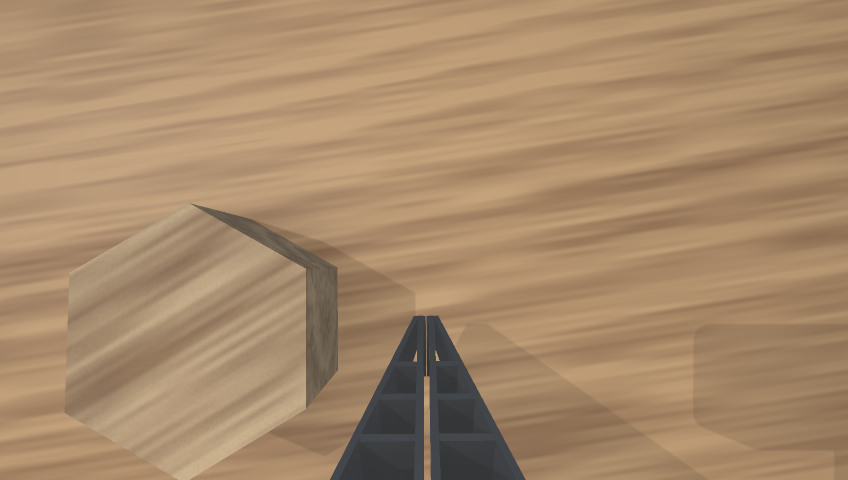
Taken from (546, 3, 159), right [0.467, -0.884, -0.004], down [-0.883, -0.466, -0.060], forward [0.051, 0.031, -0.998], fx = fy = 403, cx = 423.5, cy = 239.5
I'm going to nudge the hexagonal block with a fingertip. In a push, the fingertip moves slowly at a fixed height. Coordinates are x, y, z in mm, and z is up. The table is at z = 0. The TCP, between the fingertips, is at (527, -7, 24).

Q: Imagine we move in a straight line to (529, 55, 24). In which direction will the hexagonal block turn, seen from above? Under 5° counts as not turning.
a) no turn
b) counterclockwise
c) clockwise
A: b
